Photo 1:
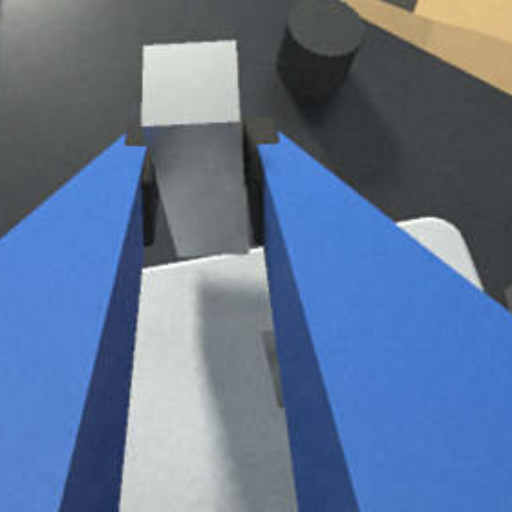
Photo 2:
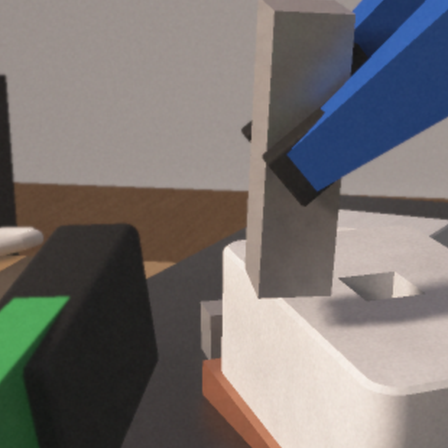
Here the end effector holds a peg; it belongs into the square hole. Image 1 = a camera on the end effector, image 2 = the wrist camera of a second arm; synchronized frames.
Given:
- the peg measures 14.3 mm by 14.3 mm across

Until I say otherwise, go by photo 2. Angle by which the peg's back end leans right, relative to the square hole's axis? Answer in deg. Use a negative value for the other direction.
2
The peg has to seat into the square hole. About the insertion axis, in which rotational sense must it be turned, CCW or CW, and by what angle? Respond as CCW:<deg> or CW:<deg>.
CCW:10
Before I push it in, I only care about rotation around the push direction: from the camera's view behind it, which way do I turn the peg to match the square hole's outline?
Counterclockwise
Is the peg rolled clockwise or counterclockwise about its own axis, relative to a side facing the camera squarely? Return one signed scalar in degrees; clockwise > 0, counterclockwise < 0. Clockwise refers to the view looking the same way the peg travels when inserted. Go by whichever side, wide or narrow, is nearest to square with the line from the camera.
-14
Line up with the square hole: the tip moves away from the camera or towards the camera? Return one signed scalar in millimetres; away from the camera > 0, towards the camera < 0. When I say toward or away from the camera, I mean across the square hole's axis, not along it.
24.2
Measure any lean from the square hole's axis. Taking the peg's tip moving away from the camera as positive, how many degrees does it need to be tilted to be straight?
-3°
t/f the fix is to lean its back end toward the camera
false
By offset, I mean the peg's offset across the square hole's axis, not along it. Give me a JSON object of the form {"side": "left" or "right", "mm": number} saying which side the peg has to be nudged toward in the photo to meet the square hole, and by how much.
{"side": "right", "mm": 19.7}
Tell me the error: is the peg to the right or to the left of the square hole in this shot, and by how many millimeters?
To the left, 19.7 millimeters
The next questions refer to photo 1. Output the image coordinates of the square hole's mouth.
[306, 362]
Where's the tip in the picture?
[212, 222]
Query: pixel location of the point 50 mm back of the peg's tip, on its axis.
[192, 95]
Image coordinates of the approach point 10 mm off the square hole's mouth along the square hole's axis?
[311, 348]
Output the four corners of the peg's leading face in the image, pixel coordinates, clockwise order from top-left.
[178, 191], [246, 188], [249, 254], [178, 257]
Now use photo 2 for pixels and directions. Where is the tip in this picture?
[287, 281]
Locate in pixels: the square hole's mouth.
[381, 285]
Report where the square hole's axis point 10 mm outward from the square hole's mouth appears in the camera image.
[384, 243]
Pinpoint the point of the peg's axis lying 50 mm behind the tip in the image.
[304, 26]
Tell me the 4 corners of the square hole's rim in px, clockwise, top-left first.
[337, 278], [394, 271], [426, 293], [366, 301]
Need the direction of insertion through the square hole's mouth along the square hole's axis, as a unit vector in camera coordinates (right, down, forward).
[-0.07, 0.94, 0.34]
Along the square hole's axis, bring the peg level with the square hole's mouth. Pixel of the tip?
[285, 323]
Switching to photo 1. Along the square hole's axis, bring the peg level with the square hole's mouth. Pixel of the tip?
[212, 239]
